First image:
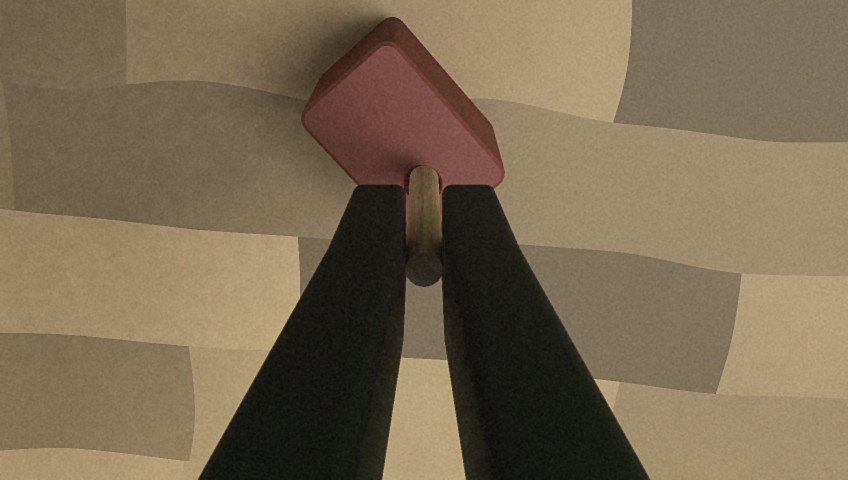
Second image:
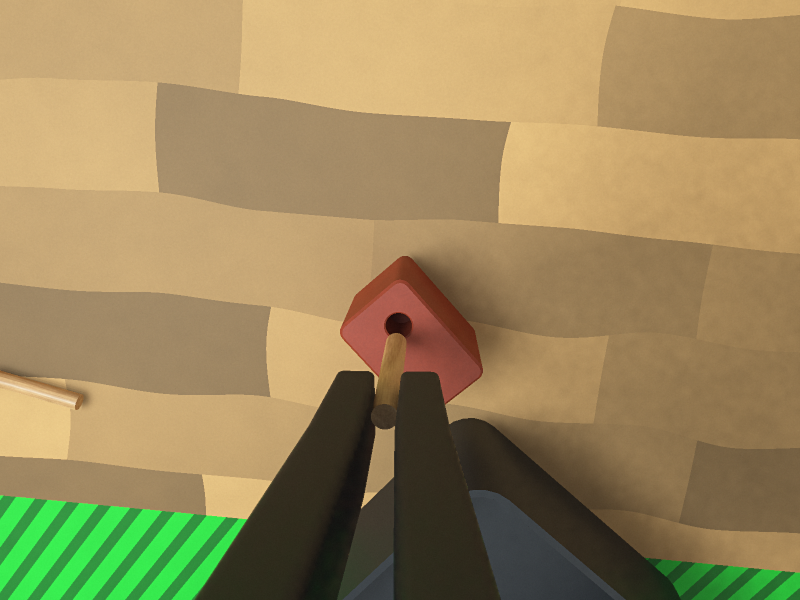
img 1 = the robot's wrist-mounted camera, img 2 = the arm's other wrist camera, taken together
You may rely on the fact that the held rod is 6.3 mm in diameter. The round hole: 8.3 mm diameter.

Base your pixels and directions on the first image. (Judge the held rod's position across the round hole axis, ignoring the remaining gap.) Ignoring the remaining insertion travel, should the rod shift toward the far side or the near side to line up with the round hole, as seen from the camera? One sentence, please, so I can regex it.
It should shift toward the far side.

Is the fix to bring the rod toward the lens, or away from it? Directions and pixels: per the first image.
Away from the lens, 3.3 mm.

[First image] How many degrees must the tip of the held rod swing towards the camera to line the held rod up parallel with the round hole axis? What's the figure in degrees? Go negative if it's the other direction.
0.0
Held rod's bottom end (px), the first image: [424, 179]
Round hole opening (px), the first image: [422, 184]
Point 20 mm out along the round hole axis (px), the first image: [421, 213]
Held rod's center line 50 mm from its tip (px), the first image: [424, 265]
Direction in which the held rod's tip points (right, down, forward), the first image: [0.00, -0.35, 0.94]
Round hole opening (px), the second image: [398, 326]
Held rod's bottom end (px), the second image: [396, 343]
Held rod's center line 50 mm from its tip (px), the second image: [385, 413]
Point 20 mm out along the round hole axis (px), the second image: [395, 347]
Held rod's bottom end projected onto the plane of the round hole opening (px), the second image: [397, 336]
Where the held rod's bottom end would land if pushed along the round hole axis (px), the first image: [424, 170]
